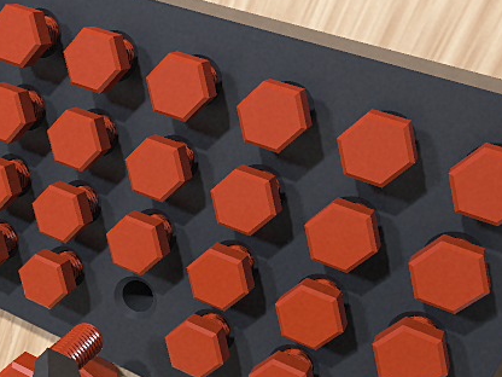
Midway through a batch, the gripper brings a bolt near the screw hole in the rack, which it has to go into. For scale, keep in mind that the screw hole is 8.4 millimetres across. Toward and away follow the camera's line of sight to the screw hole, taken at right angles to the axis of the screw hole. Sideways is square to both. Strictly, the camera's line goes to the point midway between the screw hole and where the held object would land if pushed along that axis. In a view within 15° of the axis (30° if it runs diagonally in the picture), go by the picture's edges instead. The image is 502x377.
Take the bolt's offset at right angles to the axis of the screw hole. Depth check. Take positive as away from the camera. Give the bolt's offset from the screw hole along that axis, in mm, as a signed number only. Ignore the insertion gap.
+1
